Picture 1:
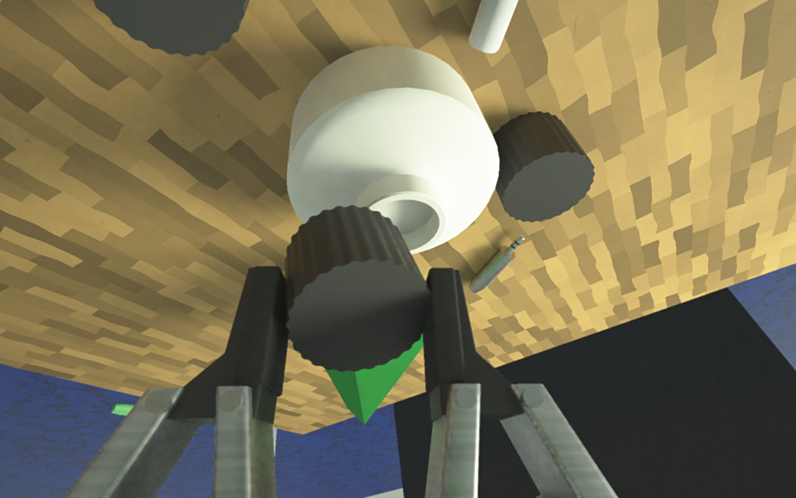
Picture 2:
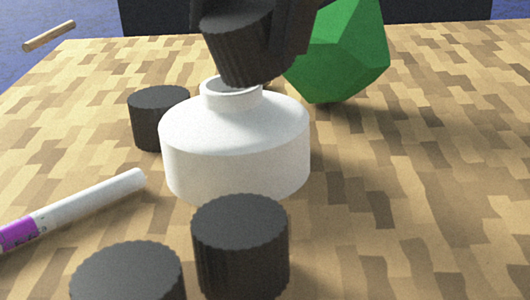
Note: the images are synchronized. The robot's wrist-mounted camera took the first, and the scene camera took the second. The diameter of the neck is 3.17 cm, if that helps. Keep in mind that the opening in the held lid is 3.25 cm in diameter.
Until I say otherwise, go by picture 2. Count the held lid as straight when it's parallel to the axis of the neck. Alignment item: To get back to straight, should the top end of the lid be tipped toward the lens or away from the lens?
The top end should be tipped 8.2° away from the lens.
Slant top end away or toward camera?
away
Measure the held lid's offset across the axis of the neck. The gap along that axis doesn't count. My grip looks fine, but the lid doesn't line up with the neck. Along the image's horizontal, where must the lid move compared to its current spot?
To the left of it.
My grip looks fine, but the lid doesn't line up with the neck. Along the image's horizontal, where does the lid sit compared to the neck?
To the right of it.
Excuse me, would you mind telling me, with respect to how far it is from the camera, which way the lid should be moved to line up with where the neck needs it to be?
Farther from the camera
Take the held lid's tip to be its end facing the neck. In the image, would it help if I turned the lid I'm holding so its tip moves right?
No
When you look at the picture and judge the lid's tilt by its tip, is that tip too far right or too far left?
The tip is too far right.
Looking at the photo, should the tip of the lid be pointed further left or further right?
It should be pointed further left.
